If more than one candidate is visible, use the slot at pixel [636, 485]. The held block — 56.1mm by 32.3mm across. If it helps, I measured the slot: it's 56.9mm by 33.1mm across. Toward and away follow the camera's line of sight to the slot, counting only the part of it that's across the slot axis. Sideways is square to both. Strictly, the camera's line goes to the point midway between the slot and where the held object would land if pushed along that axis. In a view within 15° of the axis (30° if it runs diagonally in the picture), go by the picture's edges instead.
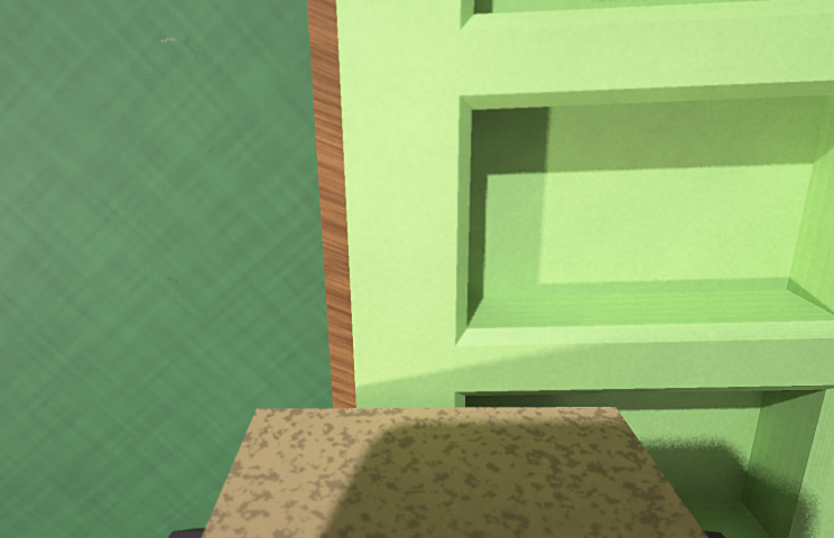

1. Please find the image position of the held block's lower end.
(432, 493)
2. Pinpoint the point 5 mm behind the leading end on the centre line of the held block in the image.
(434, 514)
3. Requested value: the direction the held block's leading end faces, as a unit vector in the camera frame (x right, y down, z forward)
[0.06, -0.30, 0.95]
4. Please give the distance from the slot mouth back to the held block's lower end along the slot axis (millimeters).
2.3
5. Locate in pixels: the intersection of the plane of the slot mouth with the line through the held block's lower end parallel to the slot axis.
(431, 483)
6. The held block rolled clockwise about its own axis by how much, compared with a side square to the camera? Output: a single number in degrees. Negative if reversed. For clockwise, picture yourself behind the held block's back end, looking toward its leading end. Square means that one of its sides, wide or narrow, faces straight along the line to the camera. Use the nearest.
+4.7
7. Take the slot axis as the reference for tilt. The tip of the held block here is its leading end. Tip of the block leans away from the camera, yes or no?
Yes
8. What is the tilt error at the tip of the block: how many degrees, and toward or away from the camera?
2.0° away from the camera
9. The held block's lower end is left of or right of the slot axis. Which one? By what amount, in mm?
31.9 mm left
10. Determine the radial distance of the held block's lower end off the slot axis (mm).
34.2
